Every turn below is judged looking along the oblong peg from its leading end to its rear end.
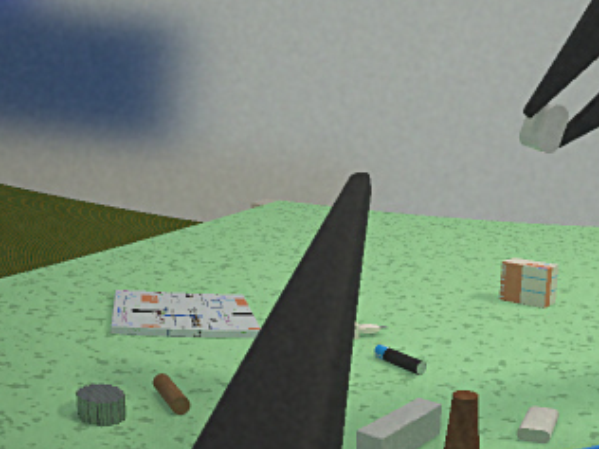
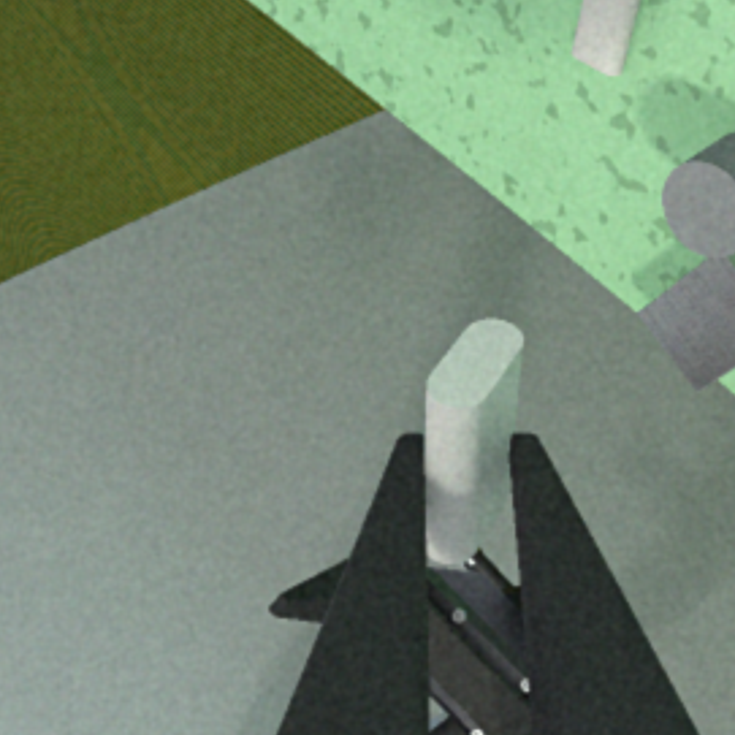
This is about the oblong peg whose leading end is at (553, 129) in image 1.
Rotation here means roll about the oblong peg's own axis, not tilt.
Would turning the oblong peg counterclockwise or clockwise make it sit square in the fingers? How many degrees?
clockwise, 29 degrees
